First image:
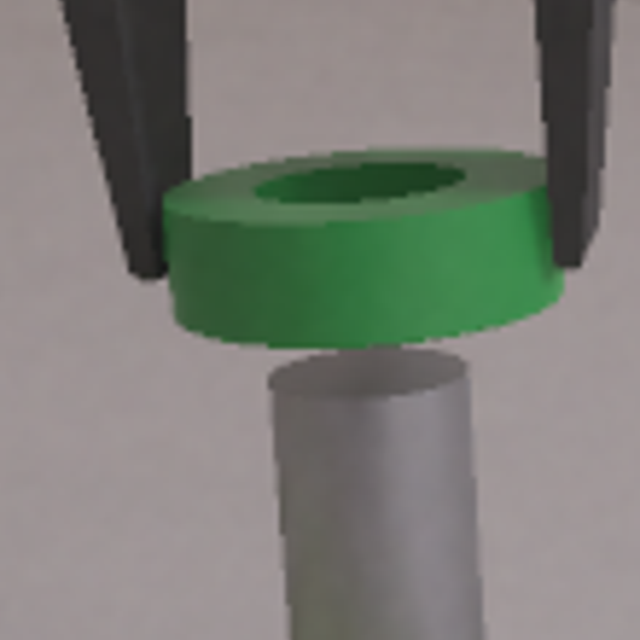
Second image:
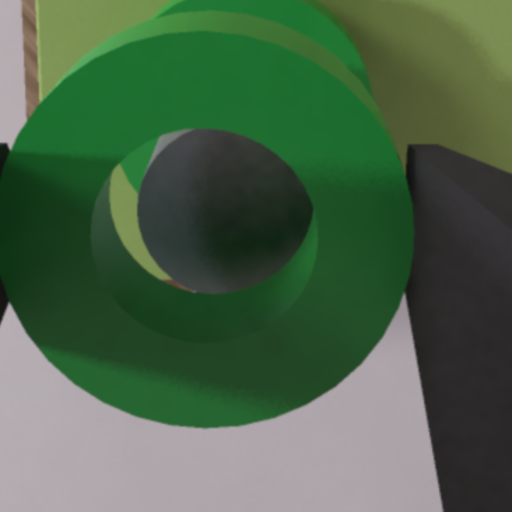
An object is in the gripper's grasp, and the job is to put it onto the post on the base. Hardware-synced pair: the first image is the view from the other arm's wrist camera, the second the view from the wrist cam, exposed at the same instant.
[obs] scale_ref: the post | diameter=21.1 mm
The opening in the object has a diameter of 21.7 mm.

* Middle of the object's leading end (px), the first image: (366, 300)
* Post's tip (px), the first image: (367, 372)
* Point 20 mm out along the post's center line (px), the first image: (354, 186)
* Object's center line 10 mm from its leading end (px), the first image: (359, 204)
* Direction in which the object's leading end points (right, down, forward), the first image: [0.10, 0.97, 0.24]
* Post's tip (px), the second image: (229, 212)
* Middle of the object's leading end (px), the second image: (212, 198)
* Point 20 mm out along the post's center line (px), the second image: (219, 279)
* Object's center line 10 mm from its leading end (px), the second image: (205, 230)
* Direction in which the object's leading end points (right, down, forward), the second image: [0.00, -0.24, 0.97]
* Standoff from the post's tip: 9.0 mm
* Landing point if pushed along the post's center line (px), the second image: (216, 173)
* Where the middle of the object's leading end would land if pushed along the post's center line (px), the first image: (372, 384)
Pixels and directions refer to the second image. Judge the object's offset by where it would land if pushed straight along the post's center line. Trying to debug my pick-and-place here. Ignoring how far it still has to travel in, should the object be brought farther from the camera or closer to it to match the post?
Farther
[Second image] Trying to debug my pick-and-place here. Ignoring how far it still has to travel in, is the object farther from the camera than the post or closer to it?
Closer
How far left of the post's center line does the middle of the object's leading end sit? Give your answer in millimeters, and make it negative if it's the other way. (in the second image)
2.1
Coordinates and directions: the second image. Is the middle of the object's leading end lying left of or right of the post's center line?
Left
